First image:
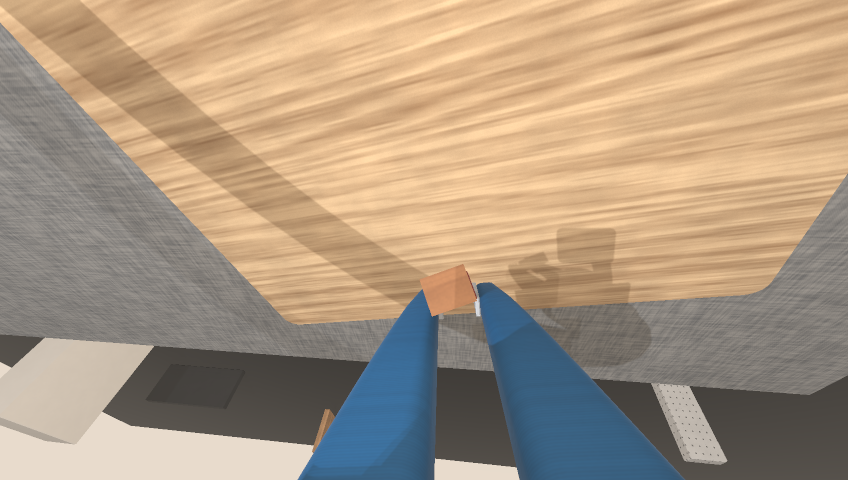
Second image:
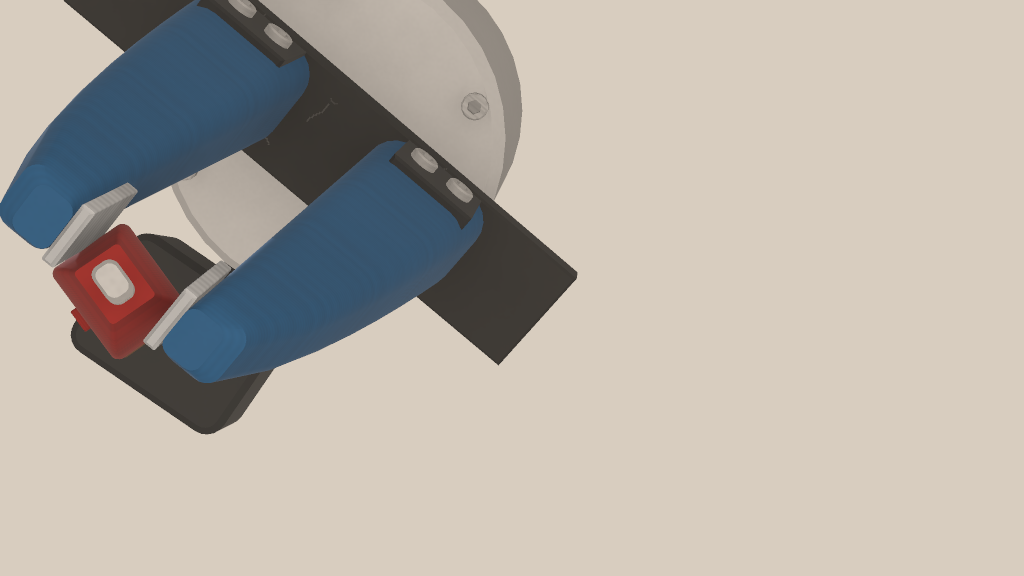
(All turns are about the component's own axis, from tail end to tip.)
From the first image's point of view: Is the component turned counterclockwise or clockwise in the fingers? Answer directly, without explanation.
Counterclockwise

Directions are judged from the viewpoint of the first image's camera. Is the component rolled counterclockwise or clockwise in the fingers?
Counterclockwise

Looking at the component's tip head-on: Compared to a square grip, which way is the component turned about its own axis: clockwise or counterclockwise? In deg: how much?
Clockwise, 14°
